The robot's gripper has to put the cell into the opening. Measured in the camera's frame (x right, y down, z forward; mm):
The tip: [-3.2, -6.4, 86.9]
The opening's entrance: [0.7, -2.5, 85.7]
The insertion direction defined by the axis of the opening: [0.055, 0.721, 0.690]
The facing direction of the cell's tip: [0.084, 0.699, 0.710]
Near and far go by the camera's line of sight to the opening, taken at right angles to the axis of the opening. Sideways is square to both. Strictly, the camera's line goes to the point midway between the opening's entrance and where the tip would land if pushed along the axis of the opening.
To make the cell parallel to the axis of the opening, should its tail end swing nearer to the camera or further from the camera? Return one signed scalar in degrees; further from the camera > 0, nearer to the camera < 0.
2
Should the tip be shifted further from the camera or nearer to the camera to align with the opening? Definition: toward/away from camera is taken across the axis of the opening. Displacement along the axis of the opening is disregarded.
Nearer
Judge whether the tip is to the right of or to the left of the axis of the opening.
Left
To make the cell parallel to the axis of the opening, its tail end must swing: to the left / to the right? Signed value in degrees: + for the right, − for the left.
2
